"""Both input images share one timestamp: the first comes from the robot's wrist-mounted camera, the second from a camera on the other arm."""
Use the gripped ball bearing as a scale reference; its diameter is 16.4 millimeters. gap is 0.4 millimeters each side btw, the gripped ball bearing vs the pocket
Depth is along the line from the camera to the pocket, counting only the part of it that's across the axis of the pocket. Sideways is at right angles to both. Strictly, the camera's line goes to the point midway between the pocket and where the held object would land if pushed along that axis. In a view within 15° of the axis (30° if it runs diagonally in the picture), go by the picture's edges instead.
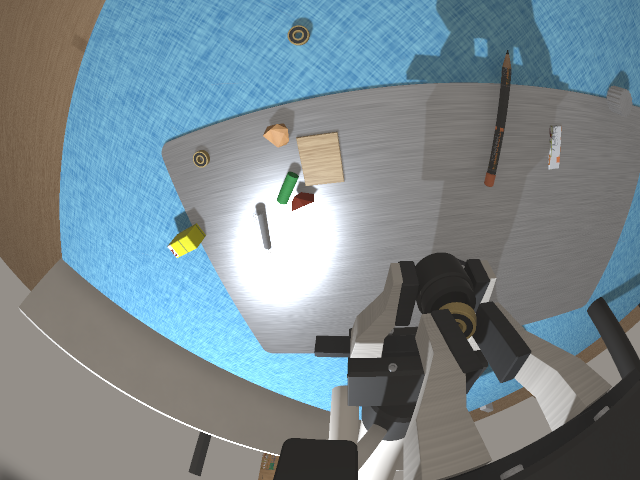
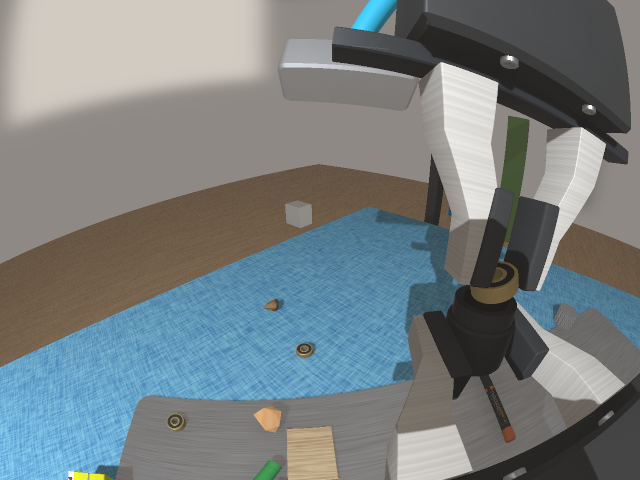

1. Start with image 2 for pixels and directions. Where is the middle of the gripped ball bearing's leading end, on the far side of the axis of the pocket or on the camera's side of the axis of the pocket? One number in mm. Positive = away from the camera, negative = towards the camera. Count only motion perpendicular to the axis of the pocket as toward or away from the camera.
-0.4
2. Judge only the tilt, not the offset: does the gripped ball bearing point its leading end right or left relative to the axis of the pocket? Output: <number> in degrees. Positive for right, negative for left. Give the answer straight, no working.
16
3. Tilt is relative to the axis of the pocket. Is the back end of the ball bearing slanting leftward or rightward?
It slants leftward.
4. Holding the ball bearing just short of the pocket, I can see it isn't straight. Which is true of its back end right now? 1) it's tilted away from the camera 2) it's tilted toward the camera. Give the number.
2
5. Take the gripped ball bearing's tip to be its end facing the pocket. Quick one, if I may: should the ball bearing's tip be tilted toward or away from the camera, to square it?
Toward
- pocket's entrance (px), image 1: [450, 308]
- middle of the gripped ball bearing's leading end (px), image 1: [455, 318]
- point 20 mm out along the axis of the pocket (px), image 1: [465, 345]
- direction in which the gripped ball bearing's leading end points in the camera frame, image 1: [0.45, -0.42, 0.79]
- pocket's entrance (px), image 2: [486, 298]
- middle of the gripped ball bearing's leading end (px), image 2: [494, 287]
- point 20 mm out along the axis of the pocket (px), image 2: [497, 239]
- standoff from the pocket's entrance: 4.6 mm
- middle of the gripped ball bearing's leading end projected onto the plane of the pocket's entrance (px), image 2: [491, 300]
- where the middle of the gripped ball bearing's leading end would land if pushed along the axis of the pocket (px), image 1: [452, 311]
